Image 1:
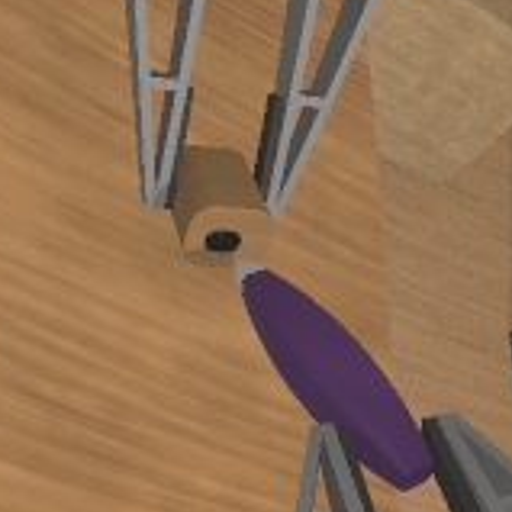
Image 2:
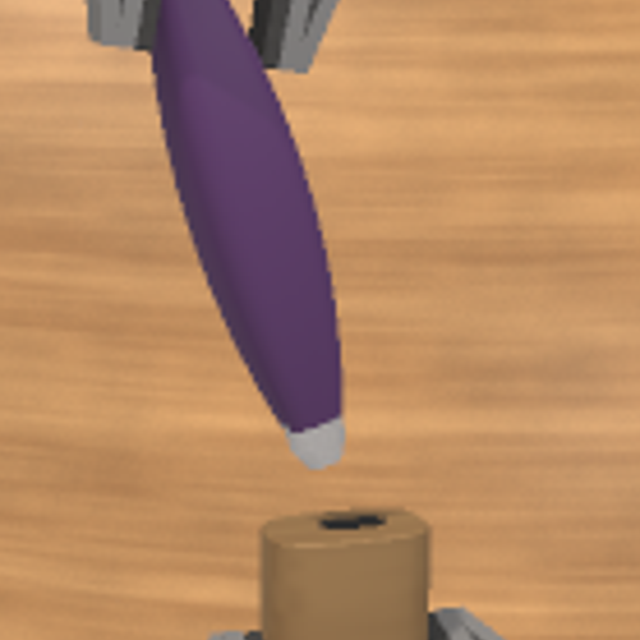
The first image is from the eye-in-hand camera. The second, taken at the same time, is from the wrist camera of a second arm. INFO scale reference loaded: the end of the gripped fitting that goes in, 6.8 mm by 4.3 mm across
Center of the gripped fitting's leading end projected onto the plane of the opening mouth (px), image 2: (325, 523)
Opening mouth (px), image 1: (222, 241)
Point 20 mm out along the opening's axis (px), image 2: (351, 353)
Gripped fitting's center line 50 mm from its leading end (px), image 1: (383, 436)
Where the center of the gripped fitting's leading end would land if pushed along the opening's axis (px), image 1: (235, 246)
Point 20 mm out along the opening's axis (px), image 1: (245, 301)
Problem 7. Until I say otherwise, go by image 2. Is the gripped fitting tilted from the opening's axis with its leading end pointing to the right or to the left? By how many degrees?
Right, 15 deg
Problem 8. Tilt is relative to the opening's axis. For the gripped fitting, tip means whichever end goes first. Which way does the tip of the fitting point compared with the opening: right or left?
Right
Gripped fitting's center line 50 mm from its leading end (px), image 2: (199, 50)
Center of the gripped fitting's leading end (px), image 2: (325, 464)
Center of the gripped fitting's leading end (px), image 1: (243, 266)
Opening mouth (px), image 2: (352, 522)
